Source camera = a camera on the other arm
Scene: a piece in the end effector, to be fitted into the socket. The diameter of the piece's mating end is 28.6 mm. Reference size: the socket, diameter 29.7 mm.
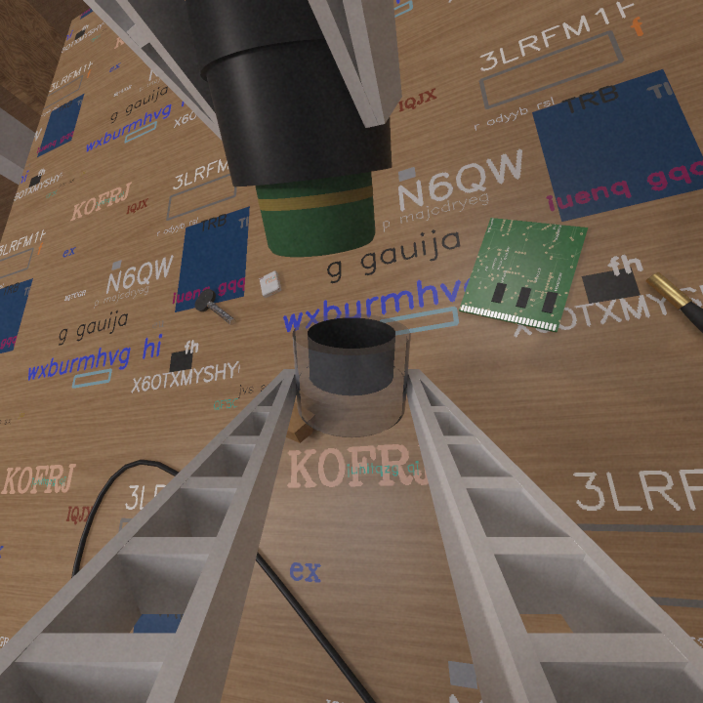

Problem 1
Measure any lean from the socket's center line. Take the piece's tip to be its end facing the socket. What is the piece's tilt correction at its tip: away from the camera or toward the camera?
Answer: The tip needs 5° toward the camera.
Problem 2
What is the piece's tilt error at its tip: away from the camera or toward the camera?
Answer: The tip is off by 5° away from the camera.
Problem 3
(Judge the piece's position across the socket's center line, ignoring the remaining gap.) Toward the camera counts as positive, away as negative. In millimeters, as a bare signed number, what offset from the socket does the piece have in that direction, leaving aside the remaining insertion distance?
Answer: 13.2
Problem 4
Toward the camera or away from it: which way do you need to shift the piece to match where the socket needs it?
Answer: Away
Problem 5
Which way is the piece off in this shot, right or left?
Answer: It's off to the left.
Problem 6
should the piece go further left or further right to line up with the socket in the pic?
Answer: further right
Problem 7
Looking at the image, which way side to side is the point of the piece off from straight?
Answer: Right
